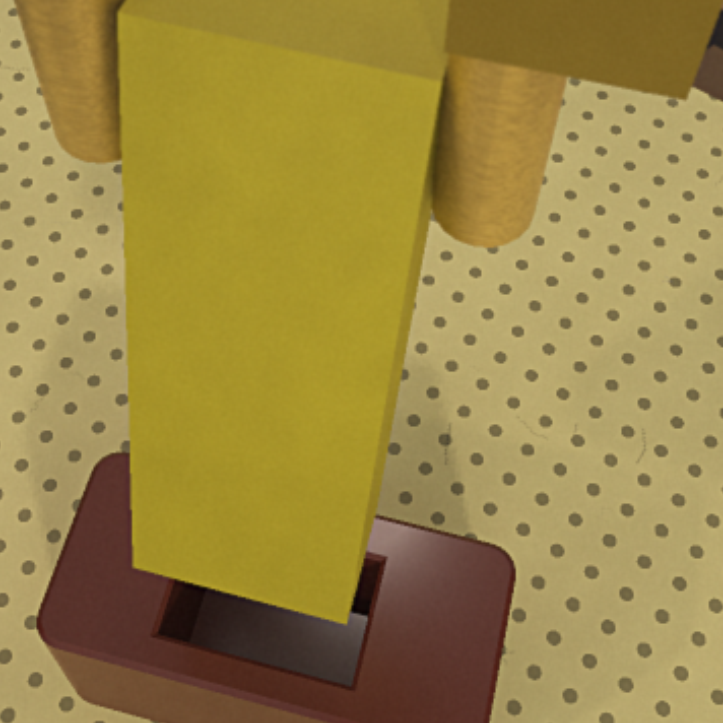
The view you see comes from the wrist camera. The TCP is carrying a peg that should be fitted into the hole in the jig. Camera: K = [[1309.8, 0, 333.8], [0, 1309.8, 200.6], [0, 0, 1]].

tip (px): (258, 538)
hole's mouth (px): (270, 595)
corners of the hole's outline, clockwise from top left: (195, 512), (381, 560), (351, 685), (156, 632)
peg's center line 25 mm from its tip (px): (265, 451)
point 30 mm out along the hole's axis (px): (265, 545)
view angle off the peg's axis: 34 deg
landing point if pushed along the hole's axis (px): (265, 594)
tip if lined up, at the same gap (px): (264, 539)
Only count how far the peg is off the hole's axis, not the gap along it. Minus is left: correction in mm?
1 mm
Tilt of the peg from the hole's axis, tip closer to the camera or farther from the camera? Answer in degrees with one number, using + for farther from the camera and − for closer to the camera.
-14
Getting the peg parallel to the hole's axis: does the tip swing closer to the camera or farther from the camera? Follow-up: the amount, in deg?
14 deg farther
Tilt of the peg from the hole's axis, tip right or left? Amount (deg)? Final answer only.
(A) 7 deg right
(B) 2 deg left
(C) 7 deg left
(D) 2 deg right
C
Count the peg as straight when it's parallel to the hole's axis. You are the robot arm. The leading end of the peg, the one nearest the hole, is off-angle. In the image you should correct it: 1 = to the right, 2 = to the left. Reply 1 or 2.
1
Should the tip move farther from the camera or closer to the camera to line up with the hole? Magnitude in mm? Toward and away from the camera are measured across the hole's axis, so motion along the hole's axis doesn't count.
0 mm
